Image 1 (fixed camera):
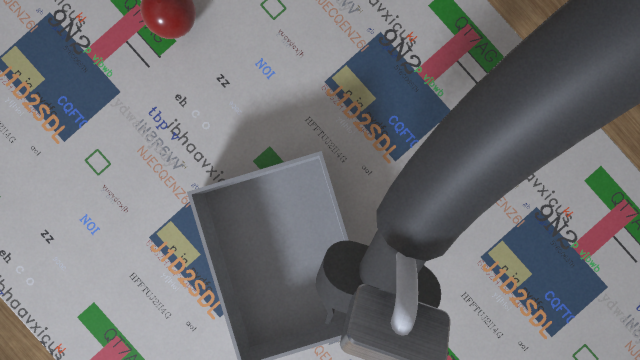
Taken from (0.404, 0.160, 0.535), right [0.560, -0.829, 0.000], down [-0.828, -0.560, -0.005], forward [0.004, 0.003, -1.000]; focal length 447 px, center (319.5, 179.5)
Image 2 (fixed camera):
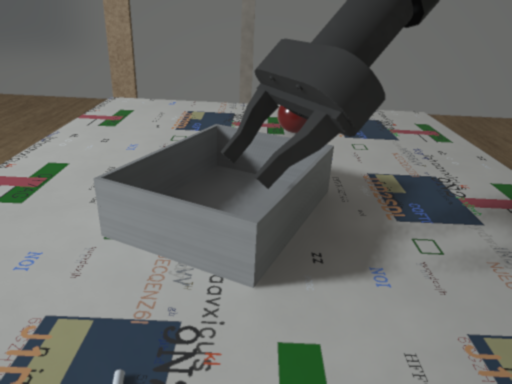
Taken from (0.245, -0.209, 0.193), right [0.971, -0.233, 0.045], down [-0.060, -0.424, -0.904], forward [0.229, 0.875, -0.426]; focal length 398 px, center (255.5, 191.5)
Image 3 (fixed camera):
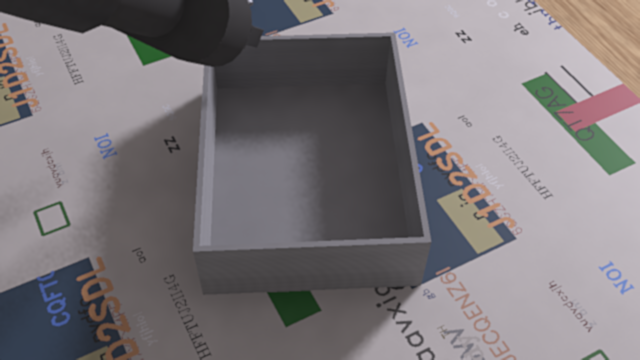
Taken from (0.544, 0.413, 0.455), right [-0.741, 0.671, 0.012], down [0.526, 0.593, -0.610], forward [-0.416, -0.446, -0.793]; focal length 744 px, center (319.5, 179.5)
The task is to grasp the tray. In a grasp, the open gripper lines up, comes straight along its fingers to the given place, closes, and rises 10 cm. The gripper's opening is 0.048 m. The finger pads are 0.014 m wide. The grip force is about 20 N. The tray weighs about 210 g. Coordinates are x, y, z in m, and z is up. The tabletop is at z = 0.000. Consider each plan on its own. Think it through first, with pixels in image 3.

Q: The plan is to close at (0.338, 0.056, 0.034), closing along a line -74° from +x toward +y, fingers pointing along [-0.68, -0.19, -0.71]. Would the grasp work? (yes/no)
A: Open fingertips: (177, 86) and (227, 110)
Their height above the table: 0.034 m
Way in: a finger hits the tray at (200, 117).
Answer: no

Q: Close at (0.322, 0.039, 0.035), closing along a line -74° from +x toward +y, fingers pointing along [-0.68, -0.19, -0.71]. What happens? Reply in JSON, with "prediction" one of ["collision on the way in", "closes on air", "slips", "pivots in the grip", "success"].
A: Open fingertips: (181, 65) and (229, 87)
Their height above the table: 0.035 m
Way in: a finger hits the tray at (203, 92).
Answer: {"prediction": "collision on the way in"}

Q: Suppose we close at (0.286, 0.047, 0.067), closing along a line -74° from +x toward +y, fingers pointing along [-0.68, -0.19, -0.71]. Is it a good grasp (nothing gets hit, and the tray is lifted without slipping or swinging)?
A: Open fingertips: (220, 18) and (270, 41)
Their height above the table: 0.067 m
Way in: clear.
Between the pads: nothing. They close 0.009 m short of it.
Answer: No.

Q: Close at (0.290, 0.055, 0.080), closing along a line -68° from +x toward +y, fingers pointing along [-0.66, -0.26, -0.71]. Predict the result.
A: Open fingertips: (218, 15) and (273, 34)
Their height above the table: 0.080 m
Way in: clear.
Between the pads: nothing. They close 0.028 m to the side of it.
Answer: The fingers miss it, and close on air.

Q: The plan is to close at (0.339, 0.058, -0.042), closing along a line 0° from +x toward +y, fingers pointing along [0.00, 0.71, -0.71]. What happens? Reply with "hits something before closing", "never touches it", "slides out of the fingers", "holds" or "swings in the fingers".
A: Open fingertips: (190, 175) and (234, 146)
Their height above the table: -0.042 m
Way in: a finger hits the table at (194, 82).
Answer: hits something before closing
